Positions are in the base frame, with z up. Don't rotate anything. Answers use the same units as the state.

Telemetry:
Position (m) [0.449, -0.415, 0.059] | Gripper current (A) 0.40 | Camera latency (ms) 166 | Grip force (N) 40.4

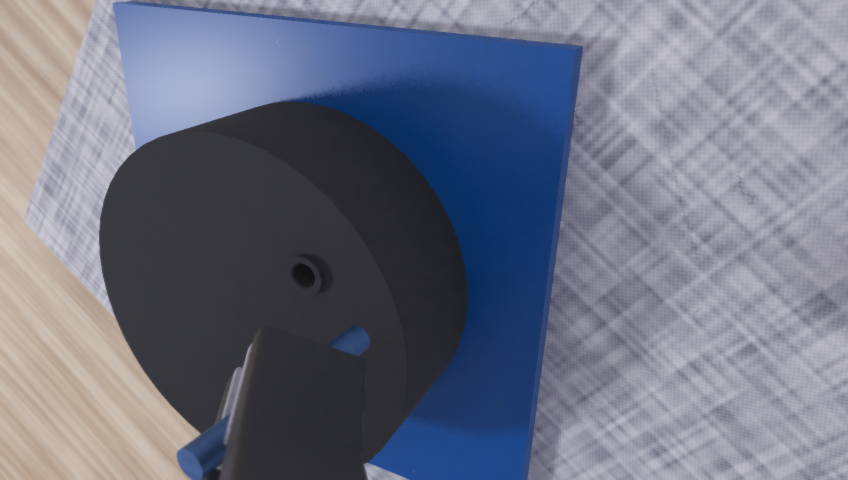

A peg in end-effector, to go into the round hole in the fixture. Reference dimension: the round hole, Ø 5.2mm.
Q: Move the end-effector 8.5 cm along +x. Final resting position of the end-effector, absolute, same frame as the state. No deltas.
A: [0.534, -0.415, 0.059]
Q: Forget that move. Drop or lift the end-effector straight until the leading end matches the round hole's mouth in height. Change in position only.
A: [0.000, 0.000, -0.007]
